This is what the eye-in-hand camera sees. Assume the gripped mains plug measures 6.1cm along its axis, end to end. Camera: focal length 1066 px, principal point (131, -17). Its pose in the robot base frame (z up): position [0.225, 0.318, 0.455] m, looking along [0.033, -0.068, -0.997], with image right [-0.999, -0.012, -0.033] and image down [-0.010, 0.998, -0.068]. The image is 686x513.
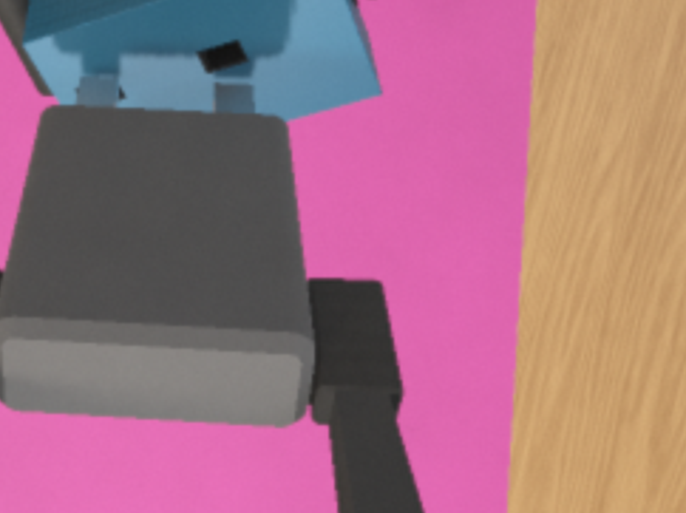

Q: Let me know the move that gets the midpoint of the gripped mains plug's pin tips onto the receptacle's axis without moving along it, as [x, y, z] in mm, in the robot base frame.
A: [0.9, -0.1, 0.1]
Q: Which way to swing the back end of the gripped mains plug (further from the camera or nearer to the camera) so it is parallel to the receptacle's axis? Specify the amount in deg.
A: 8 degrees further
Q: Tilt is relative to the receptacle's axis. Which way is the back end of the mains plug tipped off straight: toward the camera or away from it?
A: The back end is tipped toward the camera.
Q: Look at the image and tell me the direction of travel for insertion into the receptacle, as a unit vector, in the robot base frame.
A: [0.00, -0.64, -0.77]
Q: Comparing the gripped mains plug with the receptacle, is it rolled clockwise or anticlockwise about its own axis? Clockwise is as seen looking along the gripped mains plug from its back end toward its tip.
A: Clockwise
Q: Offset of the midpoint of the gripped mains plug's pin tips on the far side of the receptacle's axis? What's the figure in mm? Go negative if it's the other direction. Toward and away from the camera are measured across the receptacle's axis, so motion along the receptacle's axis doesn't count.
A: 0
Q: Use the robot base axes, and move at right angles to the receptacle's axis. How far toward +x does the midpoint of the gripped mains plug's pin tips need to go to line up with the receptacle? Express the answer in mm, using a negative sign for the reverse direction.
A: +1
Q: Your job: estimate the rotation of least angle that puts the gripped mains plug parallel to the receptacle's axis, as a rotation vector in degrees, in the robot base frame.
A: [-8, -1, 1]
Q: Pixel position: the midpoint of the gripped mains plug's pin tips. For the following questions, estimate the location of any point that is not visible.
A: (166, 88)
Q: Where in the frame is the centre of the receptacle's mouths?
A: (160, 75)
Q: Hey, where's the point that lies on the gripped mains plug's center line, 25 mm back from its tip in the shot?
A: (160, 185)
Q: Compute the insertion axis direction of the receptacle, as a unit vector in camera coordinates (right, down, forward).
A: [0.03, -0.58, 0.81]
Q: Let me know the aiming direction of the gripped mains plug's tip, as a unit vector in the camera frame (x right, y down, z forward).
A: [0.06, -0.47, 0.88]
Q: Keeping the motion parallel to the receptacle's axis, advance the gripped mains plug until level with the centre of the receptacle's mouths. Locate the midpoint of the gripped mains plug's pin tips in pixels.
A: (166, 76)
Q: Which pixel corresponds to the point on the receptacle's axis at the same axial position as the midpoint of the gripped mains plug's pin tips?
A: (160, 88)
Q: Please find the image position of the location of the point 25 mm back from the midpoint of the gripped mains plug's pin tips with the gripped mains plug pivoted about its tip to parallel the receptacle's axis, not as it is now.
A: (165, 202)
